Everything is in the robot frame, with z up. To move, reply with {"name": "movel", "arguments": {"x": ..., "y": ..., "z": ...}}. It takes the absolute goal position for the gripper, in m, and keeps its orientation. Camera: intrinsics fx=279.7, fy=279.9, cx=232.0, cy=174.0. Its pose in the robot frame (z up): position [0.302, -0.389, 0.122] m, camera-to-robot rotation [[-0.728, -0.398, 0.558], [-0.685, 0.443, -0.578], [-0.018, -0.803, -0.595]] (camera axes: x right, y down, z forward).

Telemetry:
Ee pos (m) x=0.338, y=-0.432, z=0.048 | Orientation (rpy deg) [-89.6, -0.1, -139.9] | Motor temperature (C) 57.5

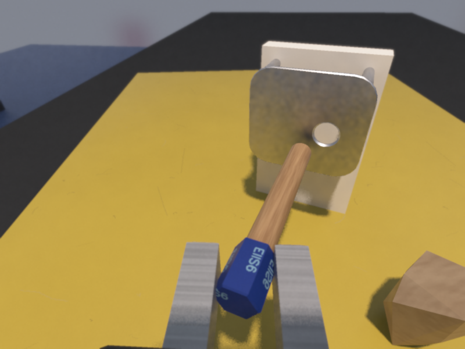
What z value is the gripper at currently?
0.048 m
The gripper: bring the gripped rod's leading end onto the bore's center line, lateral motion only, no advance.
{"name": "movel", "arguments": {"x": 0.329, "y": -0.435, "z": 0.056}}
